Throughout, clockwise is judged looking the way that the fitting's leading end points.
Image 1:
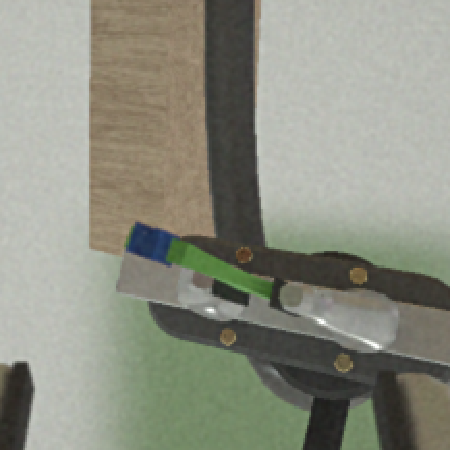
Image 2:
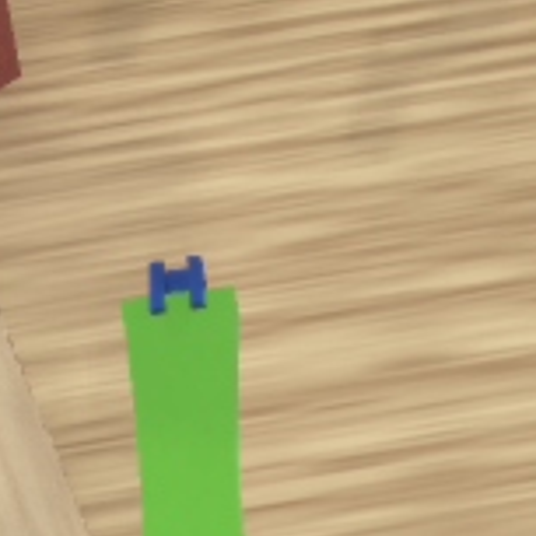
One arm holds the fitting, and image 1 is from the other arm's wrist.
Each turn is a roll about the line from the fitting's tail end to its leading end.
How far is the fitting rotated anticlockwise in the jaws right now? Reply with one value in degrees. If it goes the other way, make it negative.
+7
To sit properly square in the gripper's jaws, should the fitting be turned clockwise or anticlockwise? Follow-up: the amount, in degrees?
7° clockwise
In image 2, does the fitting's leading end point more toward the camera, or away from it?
away
